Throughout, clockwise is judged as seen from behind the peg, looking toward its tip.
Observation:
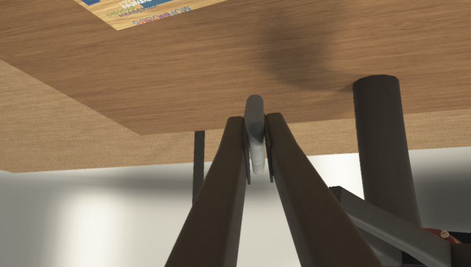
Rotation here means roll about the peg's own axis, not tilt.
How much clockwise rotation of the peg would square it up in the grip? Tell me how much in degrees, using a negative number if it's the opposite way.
-14
